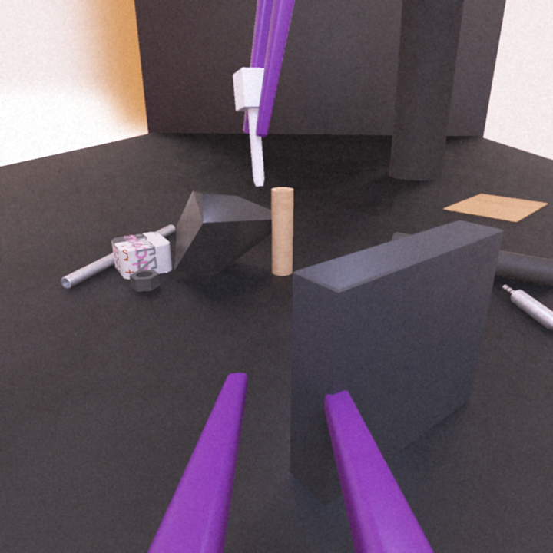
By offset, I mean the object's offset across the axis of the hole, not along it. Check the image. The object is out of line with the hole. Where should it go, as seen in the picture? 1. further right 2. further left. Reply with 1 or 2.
1

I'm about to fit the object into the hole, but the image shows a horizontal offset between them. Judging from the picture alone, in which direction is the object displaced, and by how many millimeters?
Left, 14.9 mm.

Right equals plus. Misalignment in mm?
-14.9 mm

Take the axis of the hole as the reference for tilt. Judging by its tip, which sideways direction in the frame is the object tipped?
Right

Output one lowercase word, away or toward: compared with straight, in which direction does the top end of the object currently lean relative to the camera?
away
